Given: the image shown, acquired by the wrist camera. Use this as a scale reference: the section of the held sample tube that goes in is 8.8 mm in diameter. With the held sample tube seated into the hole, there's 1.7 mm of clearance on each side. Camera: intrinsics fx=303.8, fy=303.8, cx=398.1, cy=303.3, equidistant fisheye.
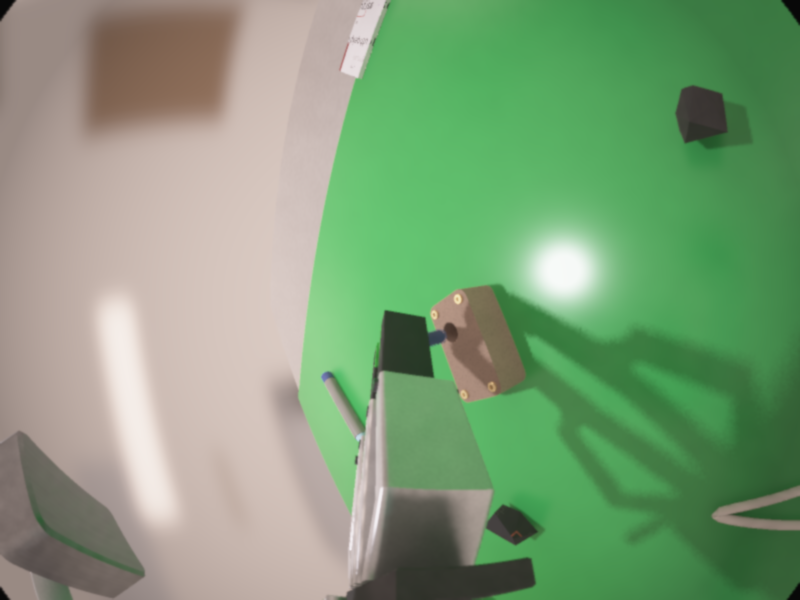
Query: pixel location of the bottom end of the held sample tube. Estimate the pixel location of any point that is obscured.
x=442, y=335
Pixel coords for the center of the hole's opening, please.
x=450, y=332
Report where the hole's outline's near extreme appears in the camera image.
x=456, y=330
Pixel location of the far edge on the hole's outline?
x=443, y=334
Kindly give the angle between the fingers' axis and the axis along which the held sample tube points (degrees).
58°
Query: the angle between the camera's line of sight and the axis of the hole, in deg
49°
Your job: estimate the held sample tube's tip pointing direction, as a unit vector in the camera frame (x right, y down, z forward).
[0.83, -0.14, 0.54]
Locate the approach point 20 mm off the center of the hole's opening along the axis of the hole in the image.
x=423, y=339
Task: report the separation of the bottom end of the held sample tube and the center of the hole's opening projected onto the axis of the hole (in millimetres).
7.7 mm
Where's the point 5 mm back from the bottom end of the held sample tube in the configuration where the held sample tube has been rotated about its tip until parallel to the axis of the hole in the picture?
x=435, y=337
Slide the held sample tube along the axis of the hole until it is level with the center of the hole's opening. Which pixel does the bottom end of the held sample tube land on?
x=451, y=333
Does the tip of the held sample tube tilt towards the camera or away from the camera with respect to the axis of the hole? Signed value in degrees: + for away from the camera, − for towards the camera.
0
